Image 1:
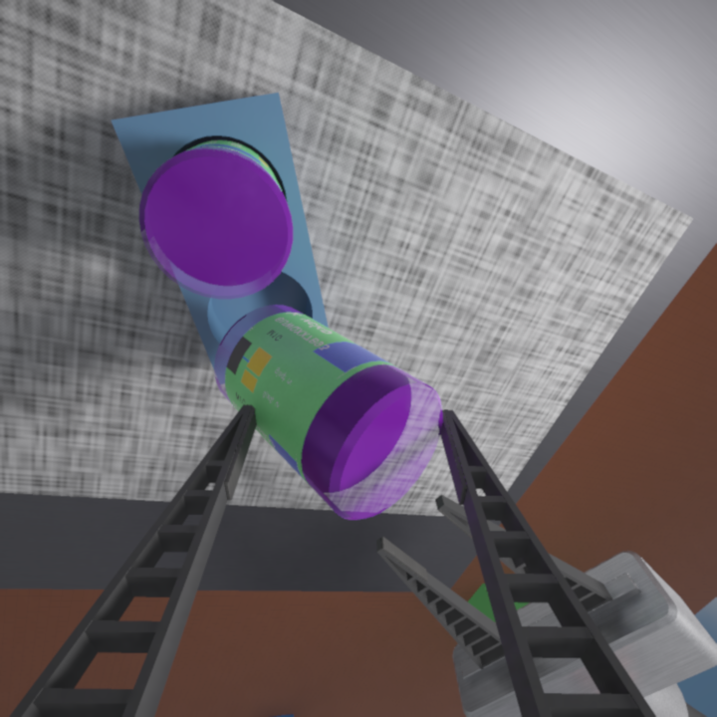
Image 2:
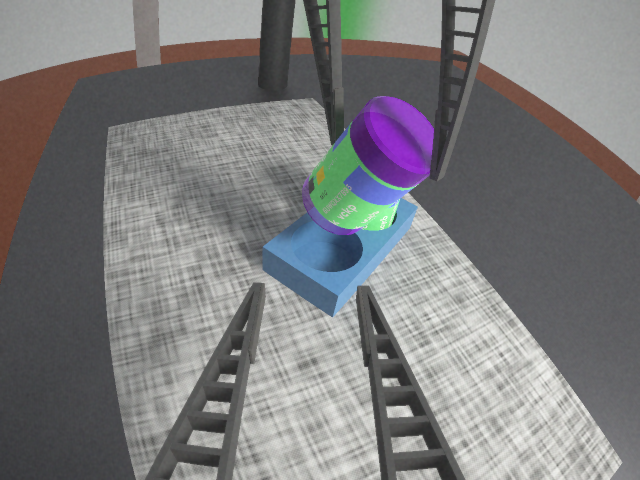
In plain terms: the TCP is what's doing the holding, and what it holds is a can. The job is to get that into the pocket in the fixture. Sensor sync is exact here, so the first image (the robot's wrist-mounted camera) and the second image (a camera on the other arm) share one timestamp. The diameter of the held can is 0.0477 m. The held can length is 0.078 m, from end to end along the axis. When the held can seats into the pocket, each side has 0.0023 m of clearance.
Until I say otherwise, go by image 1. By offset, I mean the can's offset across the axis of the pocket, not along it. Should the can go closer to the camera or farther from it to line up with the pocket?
Closer

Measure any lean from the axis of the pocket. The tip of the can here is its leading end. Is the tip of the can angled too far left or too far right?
Too far left

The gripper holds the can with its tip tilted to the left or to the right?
The tip is tilted to the left.
